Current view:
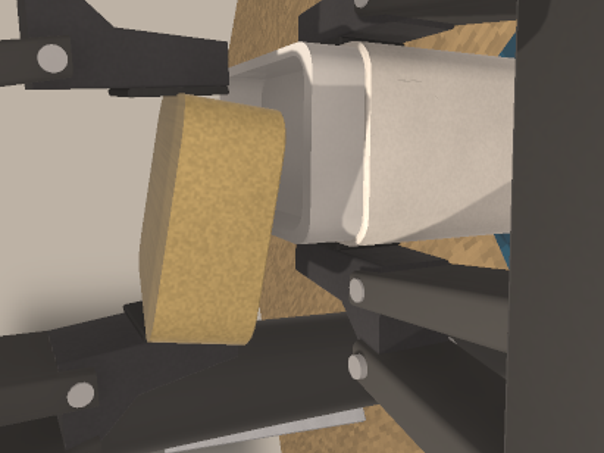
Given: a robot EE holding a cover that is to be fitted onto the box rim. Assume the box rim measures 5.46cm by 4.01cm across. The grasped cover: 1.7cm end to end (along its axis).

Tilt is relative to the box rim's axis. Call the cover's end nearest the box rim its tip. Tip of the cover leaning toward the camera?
Yes
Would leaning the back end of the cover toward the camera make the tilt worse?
No
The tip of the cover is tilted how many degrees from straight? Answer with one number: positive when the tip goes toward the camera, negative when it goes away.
+7°
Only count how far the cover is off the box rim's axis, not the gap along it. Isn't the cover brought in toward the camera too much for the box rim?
Yes
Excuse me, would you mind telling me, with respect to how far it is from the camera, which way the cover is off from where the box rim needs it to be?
Too near the camera
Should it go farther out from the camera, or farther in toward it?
Farther out from the camera, 3 mm.
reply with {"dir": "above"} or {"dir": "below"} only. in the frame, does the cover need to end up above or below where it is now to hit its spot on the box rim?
{"dir": "above"}
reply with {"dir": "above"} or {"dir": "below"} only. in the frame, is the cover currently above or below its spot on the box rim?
{"dir": "below"}
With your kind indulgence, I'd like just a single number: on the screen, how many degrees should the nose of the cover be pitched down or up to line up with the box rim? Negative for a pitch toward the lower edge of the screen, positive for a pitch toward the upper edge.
+8°
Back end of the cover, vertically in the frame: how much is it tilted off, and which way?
8°, up
